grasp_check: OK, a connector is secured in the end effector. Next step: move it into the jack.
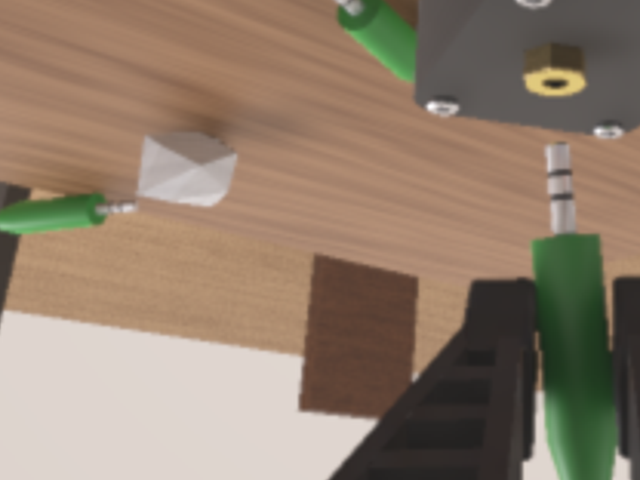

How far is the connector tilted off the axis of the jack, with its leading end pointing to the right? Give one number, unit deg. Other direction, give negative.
-5
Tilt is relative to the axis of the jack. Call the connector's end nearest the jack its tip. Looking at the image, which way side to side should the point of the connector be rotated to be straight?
Right
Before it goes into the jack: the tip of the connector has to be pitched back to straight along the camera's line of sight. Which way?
Away from the lens
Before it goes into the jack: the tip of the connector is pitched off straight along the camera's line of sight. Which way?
Toward the lens
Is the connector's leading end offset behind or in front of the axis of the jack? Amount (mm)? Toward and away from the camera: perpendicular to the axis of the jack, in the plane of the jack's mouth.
Behind, 1.2 mm
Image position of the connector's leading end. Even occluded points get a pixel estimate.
(557, 143)
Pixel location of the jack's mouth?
(555, 83)
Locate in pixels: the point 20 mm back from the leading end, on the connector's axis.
(569, 279)
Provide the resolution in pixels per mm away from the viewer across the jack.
2.6
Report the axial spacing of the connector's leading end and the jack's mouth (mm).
9.4 mm
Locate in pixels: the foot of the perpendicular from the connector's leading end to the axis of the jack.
(555, 140)
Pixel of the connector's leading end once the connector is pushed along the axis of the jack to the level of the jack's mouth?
(557, 86)
